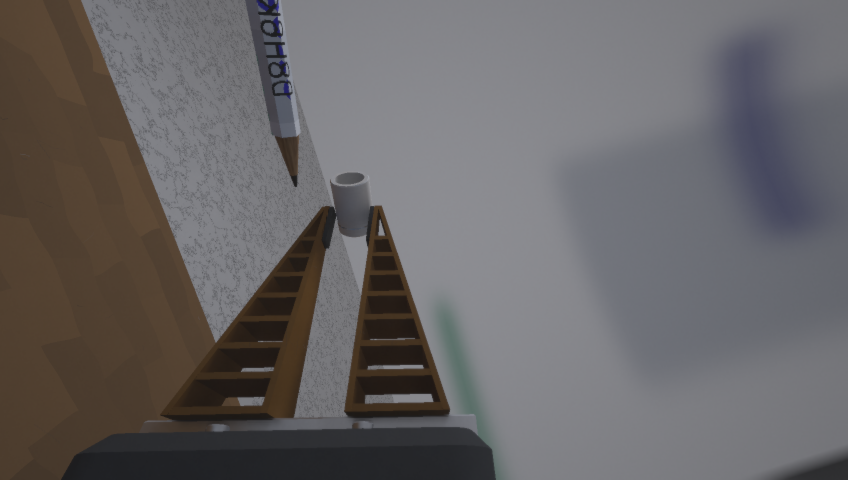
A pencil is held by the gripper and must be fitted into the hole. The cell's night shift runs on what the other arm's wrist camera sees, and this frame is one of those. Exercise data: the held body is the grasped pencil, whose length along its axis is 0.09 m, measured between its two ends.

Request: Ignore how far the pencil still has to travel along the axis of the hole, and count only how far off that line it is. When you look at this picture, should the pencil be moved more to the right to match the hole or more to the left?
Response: right
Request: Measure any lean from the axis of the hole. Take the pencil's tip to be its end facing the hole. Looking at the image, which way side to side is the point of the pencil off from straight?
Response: Left
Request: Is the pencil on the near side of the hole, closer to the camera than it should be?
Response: Yes
